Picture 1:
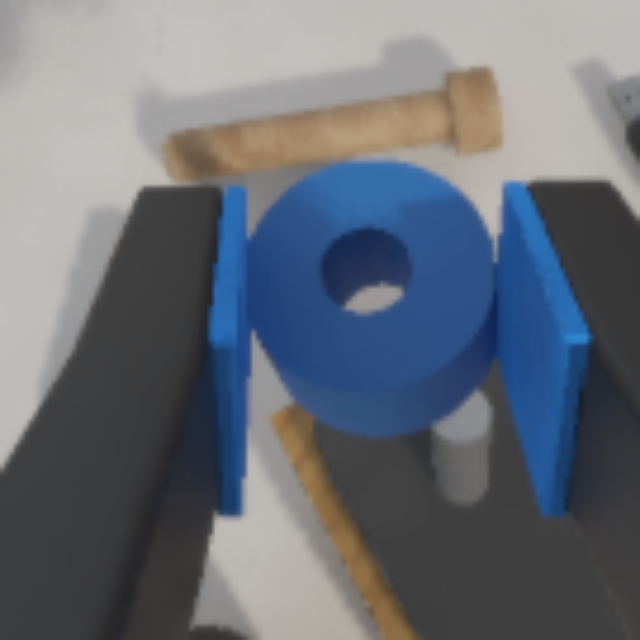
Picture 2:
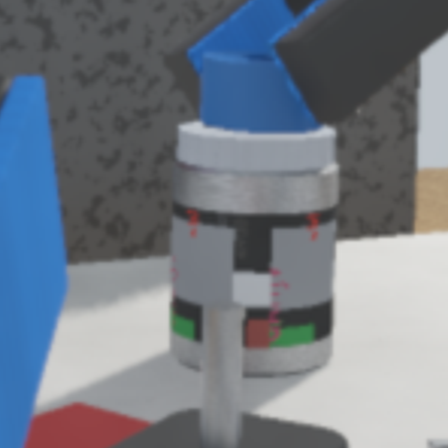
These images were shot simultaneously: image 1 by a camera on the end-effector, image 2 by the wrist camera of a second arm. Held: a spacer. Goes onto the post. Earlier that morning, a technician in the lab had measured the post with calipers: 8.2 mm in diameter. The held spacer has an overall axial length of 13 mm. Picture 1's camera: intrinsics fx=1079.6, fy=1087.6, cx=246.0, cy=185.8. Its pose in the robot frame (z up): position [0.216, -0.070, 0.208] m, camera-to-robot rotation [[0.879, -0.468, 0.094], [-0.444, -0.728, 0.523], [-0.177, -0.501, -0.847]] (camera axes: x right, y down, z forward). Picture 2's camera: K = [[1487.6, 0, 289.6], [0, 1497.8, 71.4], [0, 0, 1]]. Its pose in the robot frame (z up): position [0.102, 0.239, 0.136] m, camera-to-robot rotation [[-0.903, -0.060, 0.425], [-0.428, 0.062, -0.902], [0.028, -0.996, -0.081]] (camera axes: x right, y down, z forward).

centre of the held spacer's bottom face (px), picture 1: (381, 323)
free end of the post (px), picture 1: (460, 412)
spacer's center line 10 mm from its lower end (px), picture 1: (369, 284)
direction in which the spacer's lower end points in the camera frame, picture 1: [0.22, 0.50, 0.84]
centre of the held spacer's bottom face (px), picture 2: (261, 124)
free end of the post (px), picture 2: (223, 305)
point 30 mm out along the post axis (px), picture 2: (226, 159)
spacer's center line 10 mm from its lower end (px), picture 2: (264, 74)
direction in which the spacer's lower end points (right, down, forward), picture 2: [-0.06, 0.99, 0.12]
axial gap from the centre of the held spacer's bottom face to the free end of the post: 38 mm
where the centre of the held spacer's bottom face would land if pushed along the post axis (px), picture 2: (256, 312)
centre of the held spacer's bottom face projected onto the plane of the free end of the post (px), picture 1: (401, 433)

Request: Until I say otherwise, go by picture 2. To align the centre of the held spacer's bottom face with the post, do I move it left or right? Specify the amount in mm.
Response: left, 7 mm

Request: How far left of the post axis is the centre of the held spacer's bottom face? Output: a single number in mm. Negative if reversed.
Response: -7

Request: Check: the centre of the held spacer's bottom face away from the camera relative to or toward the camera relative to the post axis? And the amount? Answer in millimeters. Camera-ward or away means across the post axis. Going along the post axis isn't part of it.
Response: toward, 5 mm

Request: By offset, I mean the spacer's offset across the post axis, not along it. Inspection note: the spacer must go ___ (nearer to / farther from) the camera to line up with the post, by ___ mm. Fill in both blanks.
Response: Farther from, 5 mm

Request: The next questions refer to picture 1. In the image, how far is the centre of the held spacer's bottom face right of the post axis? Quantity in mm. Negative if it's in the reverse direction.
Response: -8
